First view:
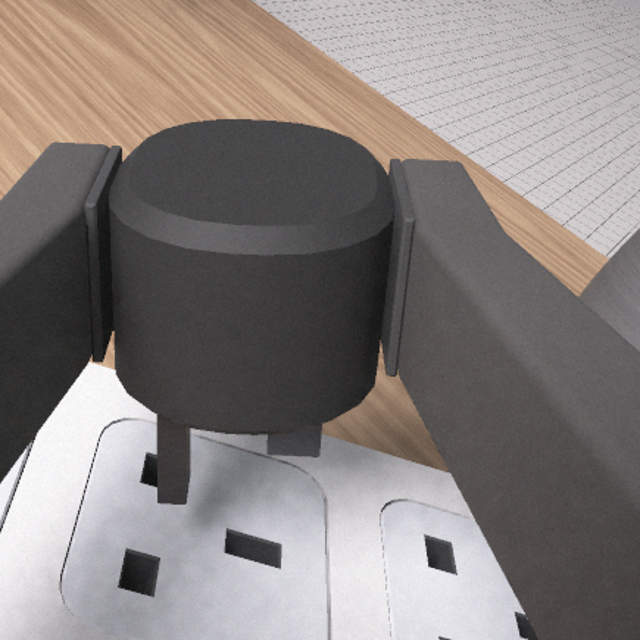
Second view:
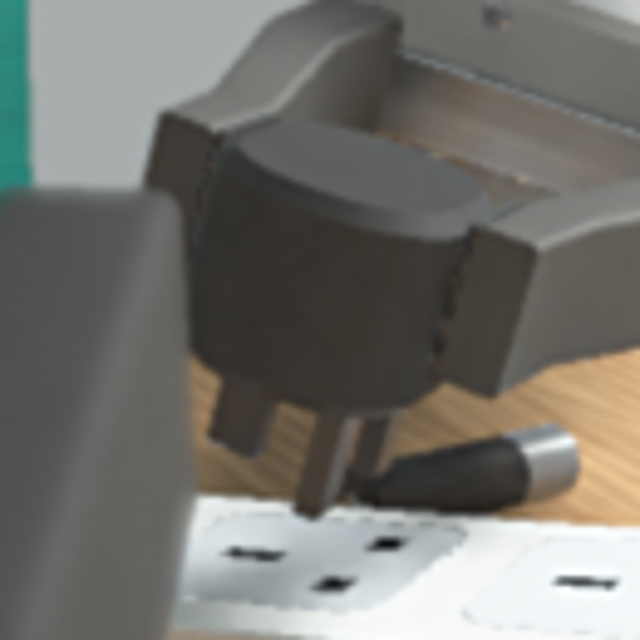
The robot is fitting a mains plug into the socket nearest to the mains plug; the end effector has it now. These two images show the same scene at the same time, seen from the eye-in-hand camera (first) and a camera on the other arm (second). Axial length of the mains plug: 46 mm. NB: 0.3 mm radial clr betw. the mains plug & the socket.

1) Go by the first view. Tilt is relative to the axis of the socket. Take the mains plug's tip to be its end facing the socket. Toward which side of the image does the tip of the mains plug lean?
Right
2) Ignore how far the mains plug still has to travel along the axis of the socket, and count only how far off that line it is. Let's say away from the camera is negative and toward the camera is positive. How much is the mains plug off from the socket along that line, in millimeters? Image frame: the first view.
-4.7 mm
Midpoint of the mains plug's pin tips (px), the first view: (244, 447)
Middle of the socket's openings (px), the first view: (208, 535)
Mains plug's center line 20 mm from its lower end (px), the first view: (248, 335)
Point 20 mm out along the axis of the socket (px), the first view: (250, 441)
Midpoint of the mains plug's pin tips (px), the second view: (281, 467)
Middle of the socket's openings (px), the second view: (299, 558)
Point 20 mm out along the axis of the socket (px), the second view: (296, 425)
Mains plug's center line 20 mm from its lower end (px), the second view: (315, 339)
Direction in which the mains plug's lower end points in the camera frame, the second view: [-0.27, 0.94, 0.20]
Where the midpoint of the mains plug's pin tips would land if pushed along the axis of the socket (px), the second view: (284, 566)
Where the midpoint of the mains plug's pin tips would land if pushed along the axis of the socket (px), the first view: (213, 515)
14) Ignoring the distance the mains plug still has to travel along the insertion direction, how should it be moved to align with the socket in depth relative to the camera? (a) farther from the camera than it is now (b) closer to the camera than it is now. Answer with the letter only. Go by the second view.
a
